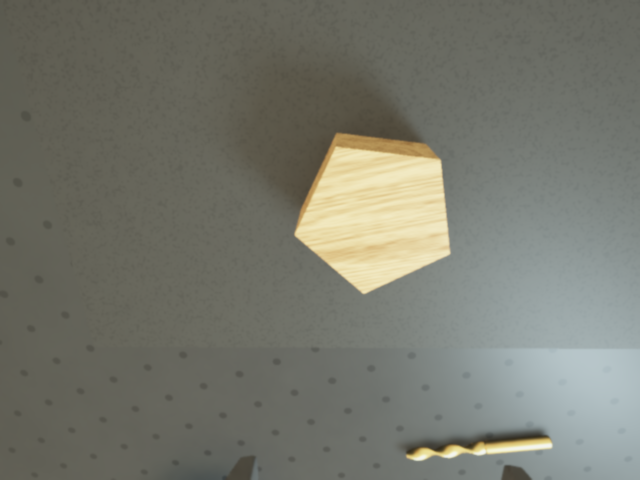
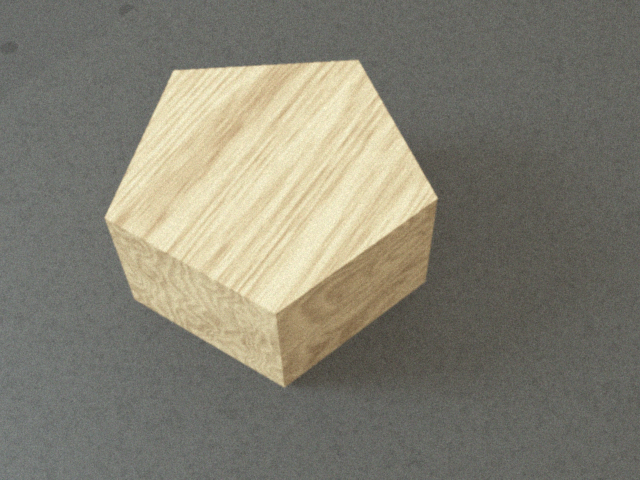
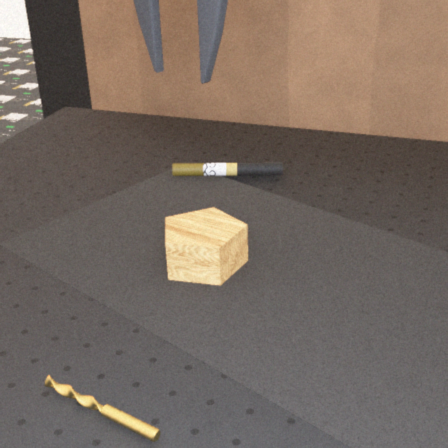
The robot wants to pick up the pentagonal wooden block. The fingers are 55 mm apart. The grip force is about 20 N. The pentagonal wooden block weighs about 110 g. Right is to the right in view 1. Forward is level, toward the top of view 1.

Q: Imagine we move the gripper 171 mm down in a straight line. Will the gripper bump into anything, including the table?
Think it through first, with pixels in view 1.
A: Path of the gripper's tip: [378, 471] to [355, 215]
Height above the table: 188 mm to 17 mm
After 147 mm, a finger hits the pentagonal wooden block at [411, 238].
Answer: Yes.
